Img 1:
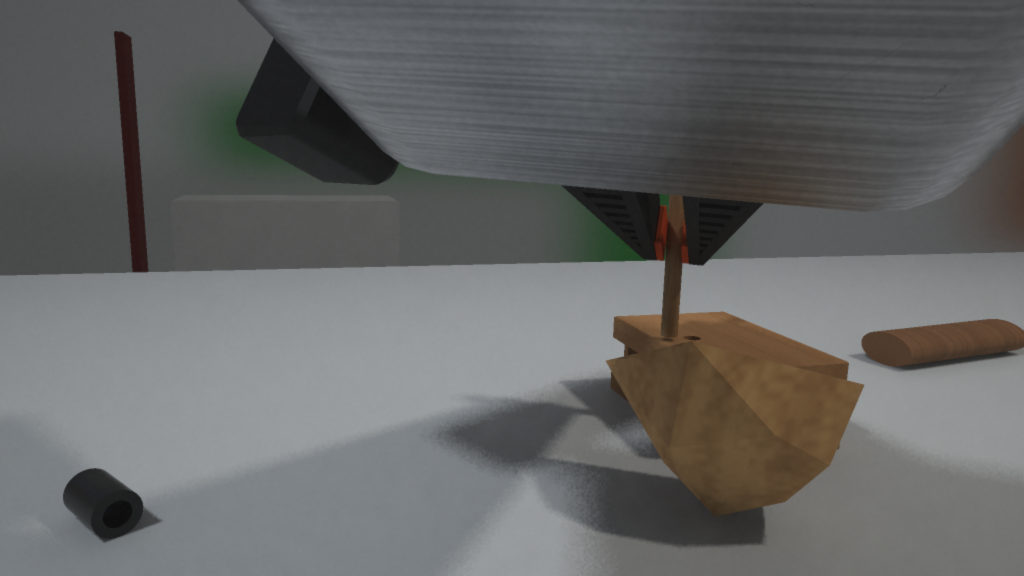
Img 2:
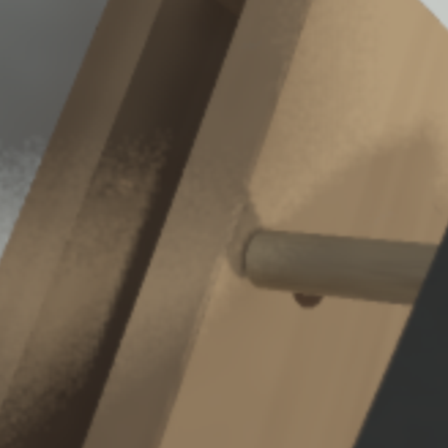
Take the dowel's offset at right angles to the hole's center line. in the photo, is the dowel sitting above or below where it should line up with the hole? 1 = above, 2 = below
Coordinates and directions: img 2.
1

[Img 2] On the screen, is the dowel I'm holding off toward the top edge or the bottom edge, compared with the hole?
top

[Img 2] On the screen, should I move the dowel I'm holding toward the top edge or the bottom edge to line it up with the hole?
bottom

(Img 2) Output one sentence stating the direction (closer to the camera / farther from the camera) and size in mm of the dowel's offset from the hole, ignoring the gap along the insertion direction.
The dowel is 8.2 mm closer to the camera.

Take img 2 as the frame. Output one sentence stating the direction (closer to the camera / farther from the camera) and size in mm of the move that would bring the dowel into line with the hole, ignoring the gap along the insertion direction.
Move it 8.2 mm farther from the camera.

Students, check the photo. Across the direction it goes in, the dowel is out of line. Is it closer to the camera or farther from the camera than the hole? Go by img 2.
Closer
